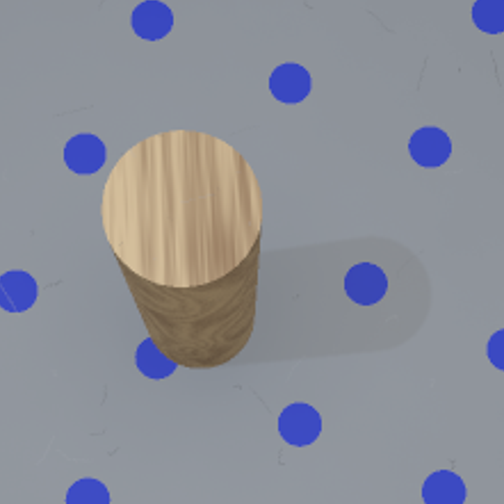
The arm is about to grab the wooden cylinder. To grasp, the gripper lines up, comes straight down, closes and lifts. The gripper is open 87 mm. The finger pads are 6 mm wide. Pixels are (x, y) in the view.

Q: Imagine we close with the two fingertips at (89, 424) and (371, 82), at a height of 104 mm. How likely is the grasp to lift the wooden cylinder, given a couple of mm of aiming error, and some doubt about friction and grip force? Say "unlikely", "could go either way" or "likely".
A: unlikely
